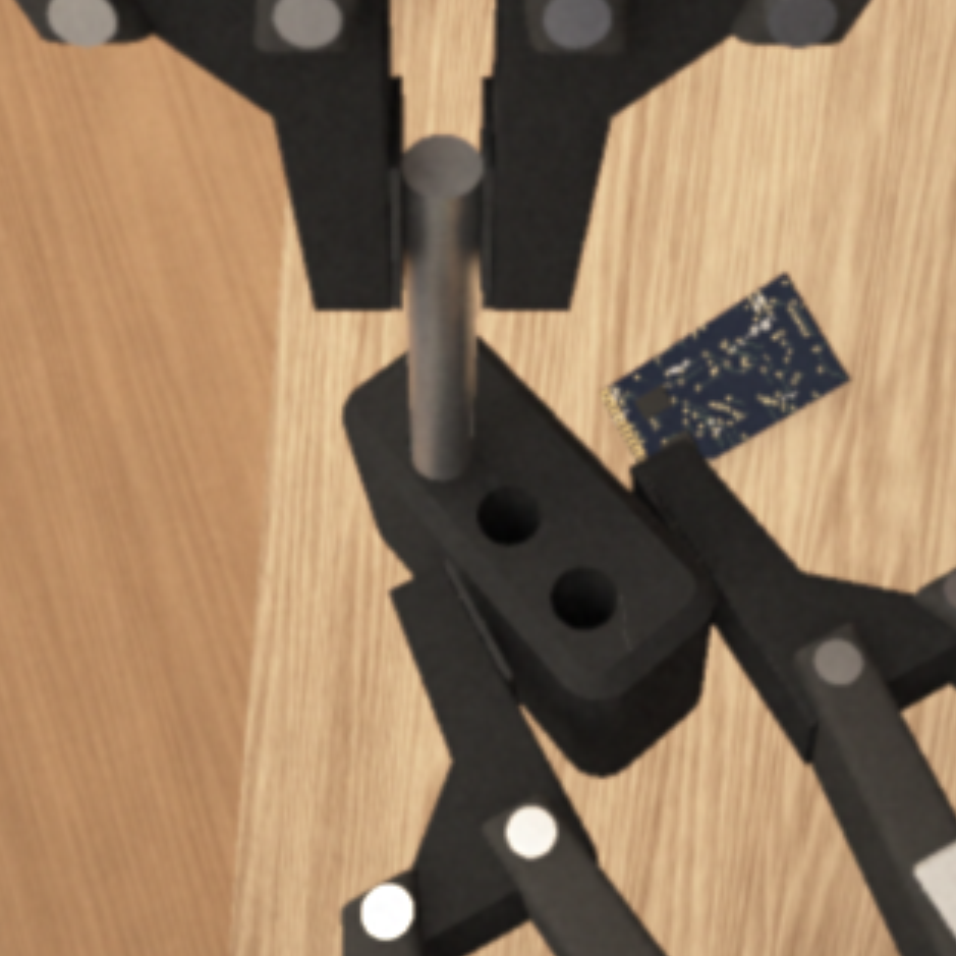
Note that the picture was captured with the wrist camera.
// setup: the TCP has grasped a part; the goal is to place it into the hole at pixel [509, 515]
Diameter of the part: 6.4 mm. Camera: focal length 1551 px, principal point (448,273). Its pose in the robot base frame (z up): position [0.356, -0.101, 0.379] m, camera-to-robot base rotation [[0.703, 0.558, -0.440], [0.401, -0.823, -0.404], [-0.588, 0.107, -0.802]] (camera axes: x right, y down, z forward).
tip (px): (441,452)
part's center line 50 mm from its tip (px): (442,166)
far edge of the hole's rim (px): (503,486)
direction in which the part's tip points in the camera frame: [0.00, 0.54, 0.84]
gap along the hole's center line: 3.1 mm
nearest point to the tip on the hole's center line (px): (507,503)
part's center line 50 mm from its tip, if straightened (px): (379,168)
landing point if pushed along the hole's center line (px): (444,466)
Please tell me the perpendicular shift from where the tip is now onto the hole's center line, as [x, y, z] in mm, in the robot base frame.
[9.0, 0.4, -0.4]
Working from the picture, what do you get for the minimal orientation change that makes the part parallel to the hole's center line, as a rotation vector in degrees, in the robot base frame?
[4, -3, 3]
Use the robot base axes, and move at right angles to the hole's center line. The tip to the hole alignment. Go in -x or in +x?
+x
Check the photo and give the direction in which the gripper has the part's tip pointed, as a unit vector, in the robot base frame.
[-0.07, -0.79, -0.61]
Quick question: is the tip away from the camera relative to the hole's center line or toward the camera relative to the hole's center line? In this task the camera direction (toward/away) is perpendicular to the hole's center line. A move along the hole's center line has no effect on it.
away
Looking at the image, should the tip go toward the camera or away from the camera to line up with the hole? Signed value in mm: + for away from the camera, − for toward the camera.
-7.0
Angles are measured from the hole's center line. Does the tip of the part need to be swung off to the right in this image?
Yes.
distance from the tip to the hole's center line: 9.0 mm
